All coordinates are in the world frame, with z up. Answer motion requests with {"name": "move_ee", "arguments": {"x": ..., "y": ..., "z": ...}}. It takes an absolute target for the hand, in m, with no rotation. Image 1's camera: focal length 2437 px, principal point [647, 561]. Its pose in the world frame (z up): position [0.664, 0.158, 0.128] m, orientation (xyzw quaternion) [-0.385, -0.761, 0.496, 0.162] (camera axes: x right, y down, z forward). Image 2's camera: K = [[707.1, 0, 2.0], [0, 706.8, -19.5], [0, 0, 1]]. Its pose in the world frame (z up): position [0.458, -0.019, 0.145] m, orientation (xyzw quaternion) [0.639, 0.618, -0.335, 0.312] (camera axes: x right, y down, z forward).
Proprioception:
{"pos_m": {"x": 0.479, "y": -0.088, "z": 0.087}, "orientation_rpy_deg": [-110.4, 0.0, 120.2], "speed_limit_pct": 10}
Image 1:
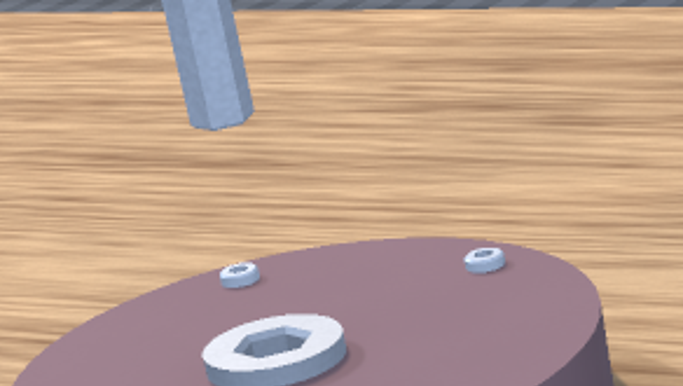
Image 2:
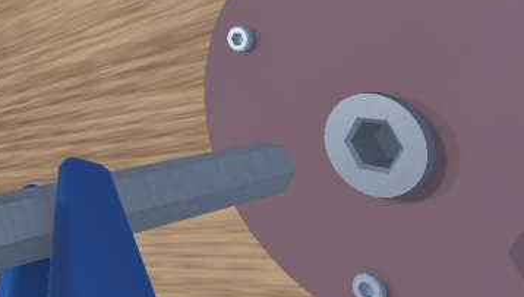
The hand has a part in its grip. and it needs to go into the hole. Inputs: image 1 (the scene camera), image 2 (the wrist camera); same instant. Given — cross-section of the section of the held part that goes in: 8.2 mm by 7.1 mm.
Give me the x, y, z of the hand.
{"x": 0.479, "y": -0.088, "z": 0.087}

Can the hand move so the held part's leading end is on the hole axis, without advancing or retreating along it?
{"name": "move_ee", "arguments": {"x": 0.479, "y": -0.088, "z": 0.087}}
